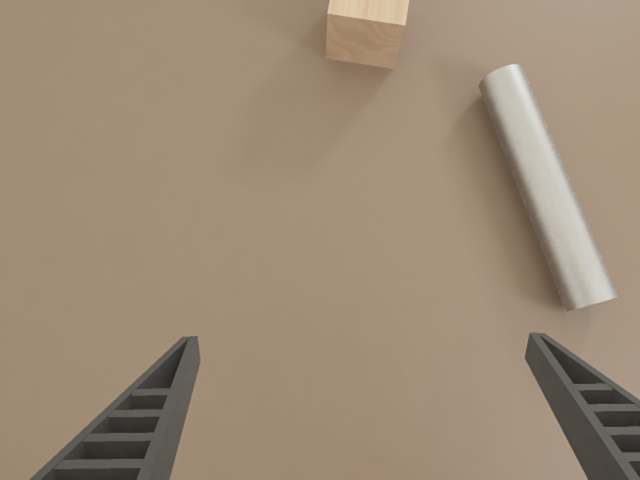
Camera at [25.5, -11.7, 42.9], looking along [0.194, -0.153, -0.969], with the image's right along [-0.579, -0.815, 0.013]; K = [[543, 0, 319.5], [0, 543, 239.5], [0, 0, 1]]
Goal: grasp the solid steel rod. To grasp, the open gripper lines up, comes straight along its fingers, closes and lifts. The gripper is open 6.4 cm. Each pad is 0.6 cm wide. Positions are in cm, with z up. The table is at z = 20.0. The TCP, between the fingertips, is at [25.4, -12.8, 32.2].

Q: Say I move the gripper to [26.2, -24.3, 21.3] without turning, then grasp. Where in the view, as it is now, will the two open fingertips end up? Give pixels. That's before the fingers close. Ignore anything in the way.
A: [472, 186] and [622, 185]

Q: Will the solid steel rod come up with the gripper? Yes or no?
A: Yes

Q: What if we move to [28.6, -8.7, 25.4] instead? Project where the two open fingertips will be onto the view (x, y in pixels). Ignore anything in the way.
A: [75, 352] and [279, 350]

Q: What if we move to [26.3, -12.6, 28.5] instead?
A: [201, 330] and [443, 327]

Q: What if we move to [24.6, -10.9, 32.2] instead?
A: [132, 441] and [475, 437]
